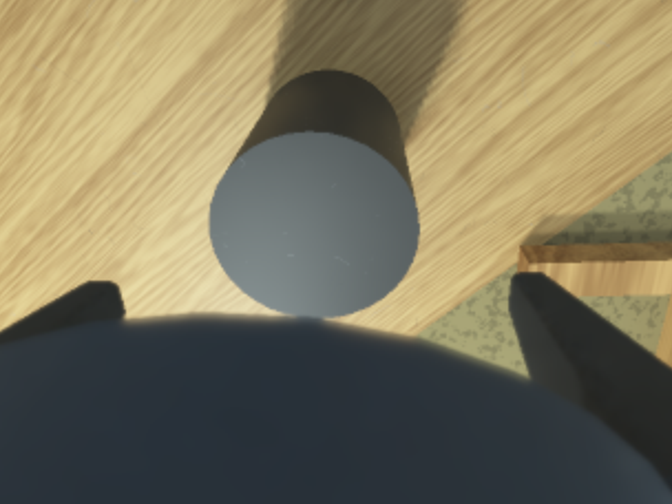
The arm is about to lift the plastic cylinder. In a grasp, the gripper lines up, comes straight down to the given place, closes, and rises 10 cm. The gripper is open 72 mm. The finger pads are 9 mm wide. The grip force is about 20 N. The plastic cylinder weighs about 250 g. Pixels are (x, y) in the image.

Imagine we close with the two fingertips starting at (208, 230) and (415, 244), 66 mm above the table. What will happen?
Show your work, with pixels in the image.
Way in: clear.
The fingers overlap it by 22 mm from their tips.
Width at the pads: 60 mm
Once gripped, the pads press on it about 10° from head-on.
Weight: about 250 g
Center of mass: (324, 177), 13 mm horizontally from the middle of where it's gripped
The pads can hold that.
Answer: It's held firmly, and lifts cleanly.
